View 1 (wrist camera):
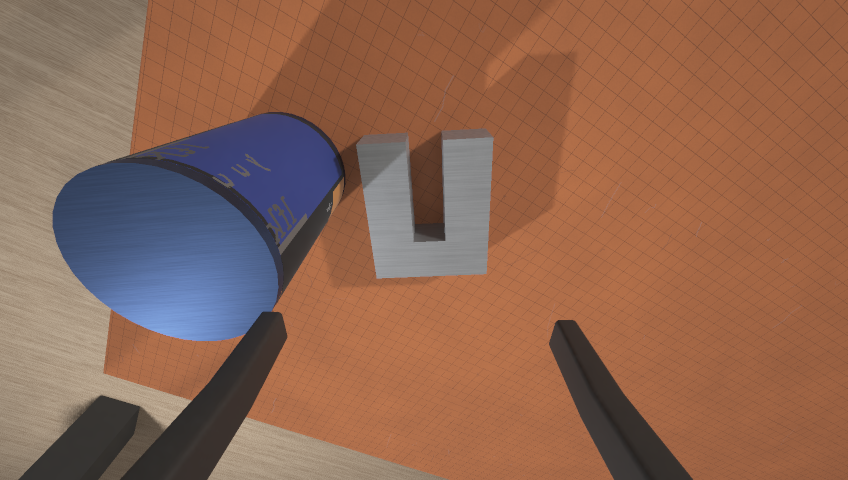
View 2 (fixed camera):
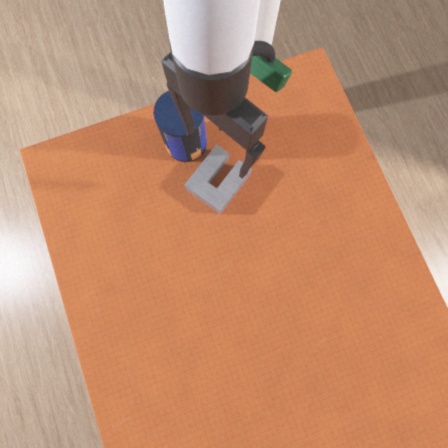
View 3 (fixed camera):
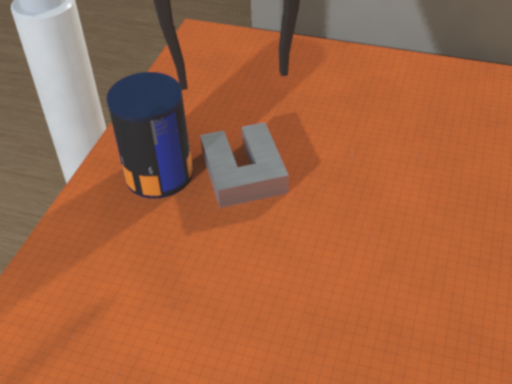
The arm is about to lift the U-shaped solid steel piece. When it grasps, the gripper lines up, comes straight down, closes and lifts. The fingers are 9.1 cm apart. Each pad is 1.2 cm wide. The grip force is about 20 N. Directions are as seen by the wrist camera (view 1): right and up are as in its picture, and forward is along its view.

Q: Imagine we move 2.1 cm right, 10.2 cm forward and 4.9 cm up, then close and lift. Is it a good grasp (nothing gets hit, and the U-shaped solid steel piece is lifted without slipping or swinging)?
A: No.

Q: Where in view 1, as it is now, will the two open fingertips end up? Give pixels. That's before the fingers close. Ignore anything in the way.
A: (383, 209) and (521, 213)

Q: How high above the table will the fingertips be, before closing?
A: 1.0 cm

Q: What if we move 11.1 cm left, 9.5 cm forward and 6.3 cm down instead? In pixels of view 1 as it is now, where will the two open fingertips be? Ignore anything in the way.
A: (174, 384) and (318, 388)

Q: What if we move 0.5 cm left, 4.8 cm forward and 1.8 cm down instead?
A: (318, 337) and (503, 342)
